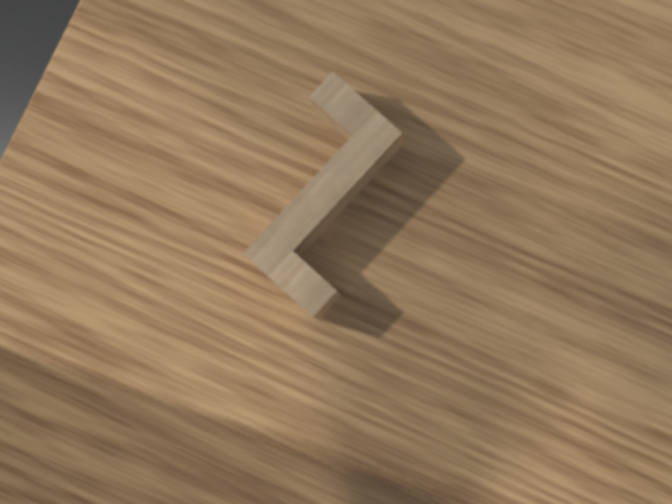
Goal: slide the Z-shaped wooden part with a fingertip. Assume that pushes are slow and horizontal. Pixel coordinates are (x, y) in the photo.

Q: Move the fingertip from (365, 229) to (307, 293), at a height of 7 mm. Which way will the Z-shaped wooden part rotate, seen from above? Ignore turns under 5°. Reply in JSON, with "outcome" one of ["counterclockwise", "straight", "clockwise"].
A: {"outcome": "clockwise"}
